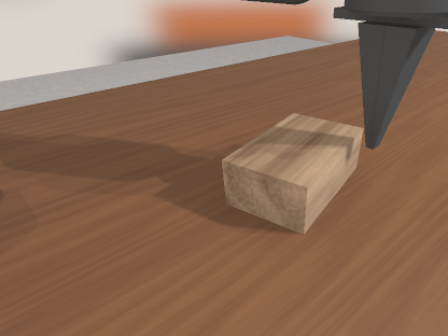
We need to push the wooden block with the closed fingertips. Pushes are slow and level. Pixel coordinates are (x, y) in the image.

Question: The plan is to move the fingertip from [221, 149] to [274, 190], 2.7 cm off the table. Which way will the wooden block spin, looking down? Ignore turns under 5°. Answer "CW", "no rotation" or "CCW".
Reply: CCW
